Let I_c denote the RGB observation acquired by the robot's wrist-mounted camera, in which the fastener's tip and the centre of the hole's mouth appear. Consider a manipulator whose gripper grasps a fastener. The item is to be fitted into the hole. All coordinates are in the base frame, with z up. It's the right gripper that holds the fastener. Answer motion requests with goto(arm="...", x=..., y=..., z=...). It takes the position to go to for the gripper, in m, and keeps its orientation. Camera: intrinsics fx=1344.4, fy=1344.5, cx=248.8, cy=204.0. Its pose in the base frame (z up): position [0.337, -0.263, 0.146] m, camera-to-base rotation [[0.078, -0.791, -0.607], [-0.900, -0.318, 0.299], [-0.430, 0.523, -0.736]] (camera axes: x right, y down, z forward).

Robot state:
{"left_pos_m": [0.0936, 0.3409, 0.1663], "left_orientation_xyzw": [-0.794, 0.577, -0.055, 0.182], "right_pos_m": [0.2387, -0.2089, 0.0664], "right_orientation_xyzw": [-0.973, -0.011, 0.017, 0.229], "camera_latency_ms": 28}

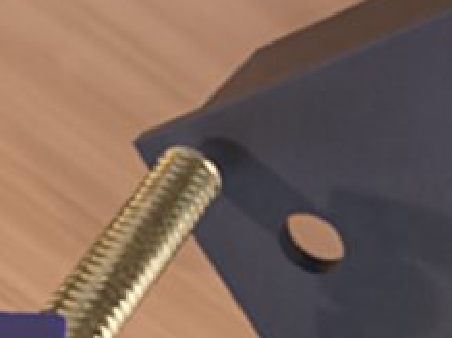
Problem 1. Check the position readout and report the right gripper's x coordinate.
0.2387 m

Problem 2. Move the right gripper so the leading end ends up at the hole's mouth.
goto(arm="right", x=0.2311, y=-0.2230, z=0.0623)
